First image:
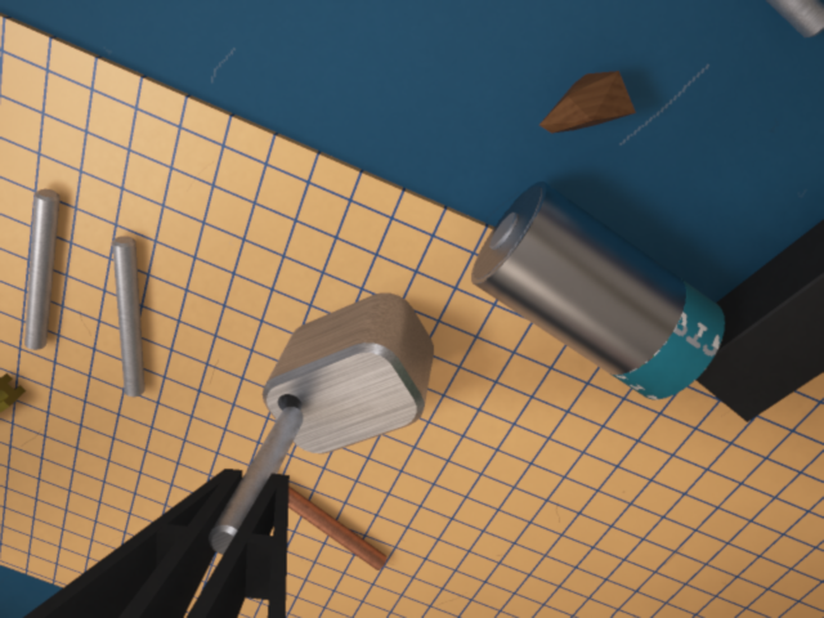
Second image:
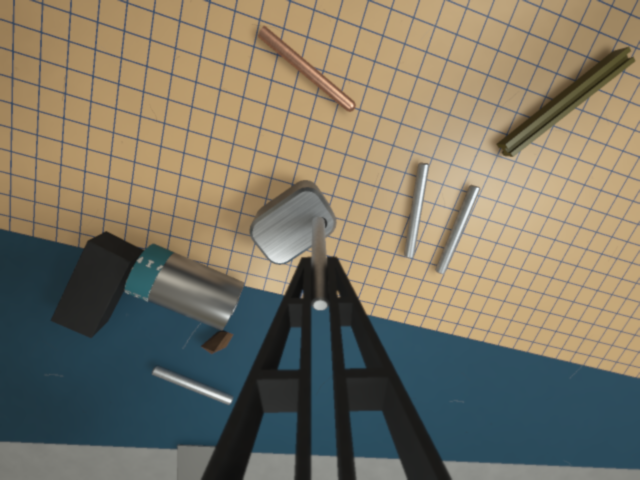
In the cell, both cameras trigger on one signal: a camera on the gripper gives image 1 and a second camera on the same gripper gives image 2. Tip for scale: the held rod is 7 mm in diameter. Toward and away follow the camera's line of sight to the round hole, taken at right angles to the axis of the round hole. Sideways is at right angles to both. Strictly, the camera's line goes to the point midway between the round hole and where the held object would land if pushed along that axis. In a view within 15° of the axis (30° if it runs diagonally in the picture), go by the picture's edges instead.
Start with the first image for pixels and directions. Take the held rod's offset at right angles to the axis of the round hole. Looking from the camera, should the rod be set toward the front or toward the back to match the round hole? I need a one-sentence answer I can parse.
It should be set toward the front.

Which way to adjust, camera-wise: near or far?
Near.

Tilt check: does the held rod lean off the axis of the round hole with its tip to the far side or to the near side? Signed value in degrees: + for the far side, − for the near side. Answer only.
16

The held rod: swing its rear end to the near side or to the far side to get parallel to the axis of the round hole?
Far side

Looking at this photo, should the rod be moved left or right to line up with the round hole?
It should be moved left.

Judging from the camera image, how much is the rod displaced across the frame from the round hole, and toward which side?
2 mm toward the right
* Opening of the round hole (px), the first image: (289, 404)
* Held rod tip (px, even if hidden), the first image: (292, 416)
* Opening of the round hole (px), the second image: (320, 223)
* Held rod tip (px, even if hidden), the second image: (318, 221)
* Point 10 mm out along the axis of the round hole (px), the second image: (322, 228)
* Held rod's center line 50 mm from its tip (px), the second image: (319, 283)
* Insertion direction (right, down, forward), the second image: [-0.06, -0.31, 0.95]
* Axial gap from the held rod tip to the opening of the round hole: 3 mm
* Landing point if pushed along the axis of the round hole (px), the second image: (317, 220)
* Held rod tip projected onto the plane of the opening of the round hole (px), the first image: (295, 410)
